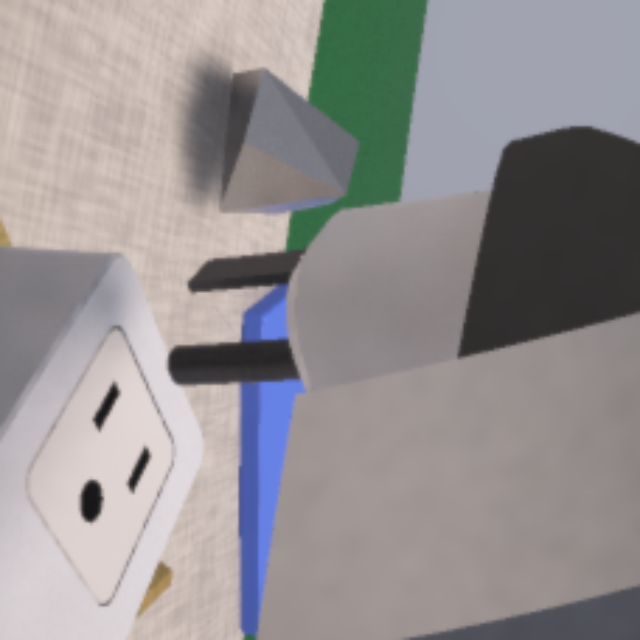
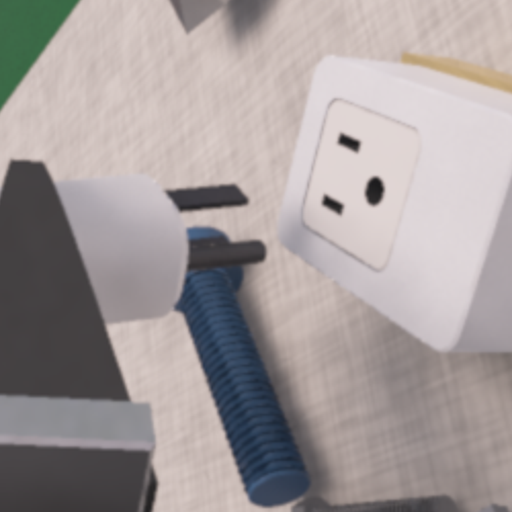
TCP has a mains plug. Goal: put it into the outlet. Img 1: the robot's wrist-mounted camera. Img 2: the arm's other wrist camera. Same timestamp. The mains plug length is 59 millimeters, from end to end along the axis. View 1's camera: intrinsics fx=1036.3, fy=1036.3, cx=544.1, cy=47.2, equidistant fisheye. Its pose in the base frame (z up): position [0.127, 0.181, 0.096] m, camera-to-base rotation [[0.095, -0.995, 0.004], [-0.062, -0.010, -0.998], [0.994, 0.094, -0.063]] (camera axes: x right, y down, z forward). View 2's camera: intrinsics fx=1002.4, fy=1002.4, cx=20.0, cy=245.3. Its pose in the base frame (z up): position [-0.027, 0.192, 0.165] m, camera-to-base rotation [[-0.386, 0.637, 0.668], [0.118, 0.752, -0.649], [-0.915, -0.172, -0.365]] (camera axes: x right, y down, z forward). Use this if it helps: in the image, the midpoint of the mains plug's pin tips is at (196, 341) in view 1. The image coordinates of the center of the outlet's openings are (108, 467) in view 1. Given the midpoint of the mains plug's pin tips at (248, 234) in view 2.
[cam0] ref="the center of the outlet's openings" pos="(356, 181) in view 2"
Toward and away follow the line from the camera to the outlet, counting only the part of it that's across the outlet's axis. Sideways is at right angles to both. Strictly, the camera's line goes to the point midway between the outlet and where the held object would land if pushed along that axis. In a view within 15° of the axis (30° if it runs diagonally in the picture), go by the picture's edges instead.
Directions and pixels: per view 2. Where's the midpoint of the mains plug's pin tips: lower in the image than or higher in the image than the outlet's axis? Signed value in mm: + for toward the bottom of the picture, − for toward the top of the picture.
+12
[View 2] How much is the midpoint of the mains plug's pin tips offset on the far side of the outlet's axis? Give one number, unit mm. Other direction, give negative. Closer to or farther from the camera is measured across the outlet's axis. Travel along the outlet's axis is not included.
+14
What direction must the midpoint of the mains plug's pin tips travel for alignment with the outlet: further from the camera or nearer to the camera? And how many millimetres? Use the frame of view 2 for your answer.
14 mm nearer
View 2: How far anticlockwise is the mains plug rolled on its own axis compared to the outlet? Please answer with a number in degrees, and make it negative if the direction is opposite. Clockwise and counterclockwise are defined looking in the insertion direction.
-13
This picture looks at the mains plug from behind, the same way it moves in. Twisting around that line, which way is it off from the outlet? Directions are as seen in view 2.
Clockwise.
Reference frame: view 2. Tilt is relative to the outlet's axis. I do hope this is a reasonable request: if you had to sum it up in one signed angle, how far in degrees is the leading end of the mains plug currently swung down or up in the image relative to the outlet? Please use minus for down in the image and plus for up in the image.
+8°
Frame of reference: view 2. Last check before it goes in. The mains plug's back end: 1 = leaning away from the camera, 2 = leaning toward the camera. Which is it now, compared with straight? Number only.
1
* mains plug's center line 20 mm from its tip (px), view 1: (344, 330)
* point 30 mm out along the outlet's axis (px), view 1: (324, 492)
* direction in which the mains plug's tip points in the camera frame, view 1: [-0.97, 0.17, 0.19]
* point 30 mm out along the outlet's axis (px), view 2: (217, 172)
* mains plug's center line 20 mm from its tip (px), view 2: (156, 244)
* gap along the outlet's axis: 14 mm
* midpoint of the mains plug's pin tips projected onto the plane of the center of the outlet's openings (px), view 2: (309, 237)
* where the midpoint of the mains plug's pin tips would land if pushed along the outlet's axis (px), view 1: (98, 332)
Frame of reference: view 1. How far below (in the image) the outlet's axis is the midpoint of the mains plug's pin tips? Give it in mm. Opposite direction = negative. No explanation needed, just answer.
-17
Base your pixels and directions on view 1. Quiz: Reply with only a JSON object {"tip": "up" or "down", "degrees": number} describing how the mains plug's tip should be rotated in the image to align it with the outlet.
{"tip": "up", "degrees": 6}
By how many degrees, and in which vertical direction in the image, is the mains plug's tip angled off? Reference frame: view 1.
6° down
